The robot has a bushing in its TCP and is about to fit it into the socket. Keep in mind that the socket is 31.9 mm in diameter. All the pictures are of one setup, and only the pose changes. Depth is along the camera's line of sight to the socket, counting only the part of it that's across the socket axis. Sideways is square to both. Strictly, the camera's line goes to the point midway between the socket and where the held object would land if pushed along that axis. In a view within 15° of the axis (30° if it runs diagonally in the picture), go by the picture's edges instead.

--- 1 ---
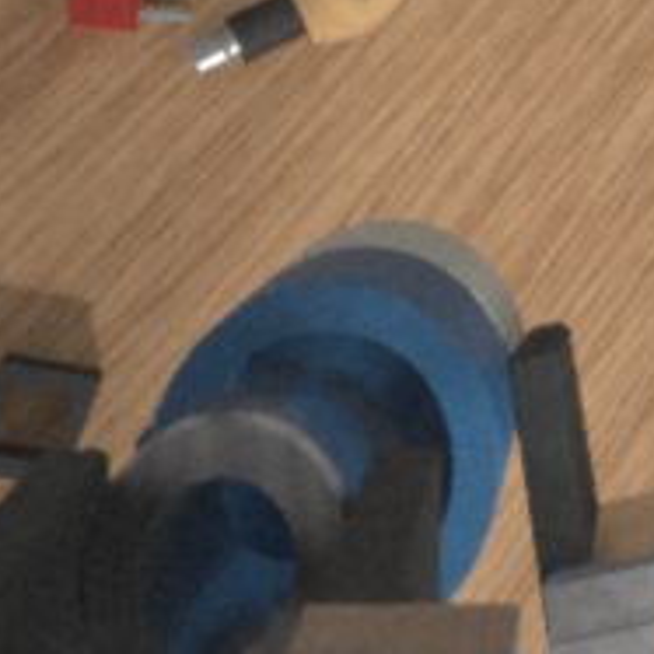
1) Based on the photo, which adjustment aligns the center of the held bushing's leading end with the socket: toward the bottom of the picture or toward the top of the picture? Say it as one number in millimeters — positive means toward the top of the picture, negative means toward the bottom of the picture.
0.3
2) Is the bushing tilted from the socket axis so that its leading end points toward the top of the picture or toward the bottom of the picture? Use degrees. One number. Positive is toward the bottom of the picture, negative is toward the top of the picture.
7
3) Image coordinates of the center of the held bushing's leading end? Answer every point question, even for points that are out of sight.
[290, 486]

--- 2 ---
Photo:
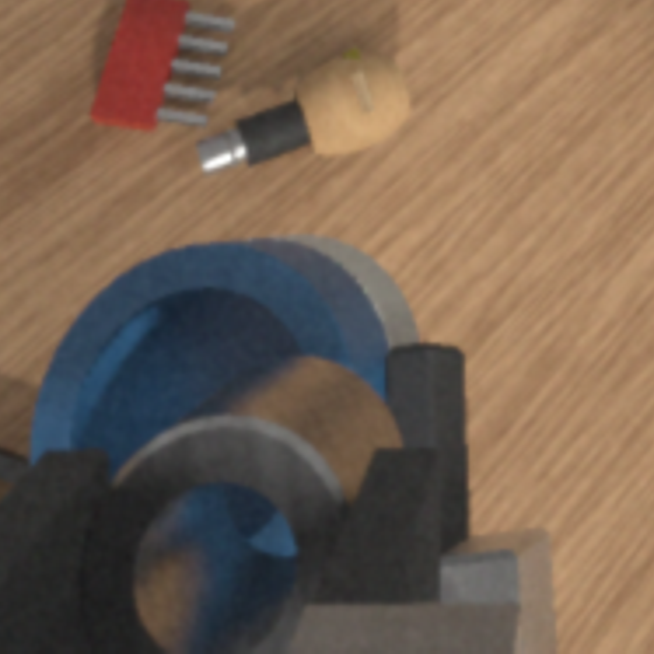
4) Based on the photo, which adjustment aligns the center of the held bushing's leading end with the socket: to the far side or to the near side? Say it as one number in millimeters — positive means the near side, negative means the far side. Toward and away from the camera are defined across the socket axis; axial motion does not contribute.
-14.0
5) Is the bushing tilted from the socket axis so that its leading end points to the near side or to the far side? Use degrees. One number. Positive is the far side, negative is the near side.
1
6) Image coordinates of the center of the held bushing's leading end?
[290, 480]
